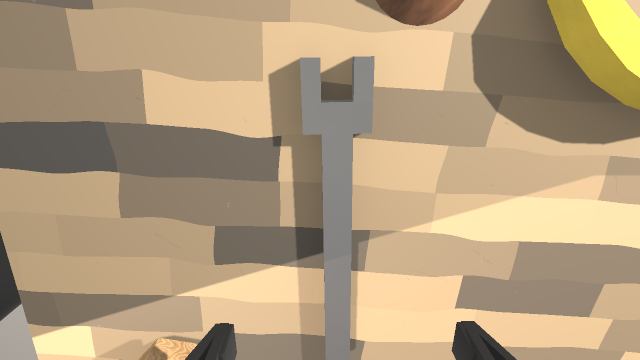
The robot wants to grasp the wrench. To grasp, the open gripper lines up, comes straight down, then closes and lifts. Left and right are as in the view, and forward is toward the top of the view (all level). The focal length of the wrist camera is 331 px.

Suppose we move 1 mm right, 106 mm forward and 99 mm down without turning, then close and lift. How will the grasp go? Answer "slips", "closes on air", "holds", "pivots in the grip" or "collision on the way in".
pivots in the grip

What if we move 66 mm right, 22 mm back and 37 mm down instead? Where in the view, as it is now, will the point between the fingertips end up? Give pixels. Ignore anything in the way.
[465, 312]

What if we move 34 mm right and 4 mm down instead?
[427, 328]

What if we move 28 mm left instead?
[273, 337]

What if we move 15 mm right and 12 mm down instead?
[379, 315]
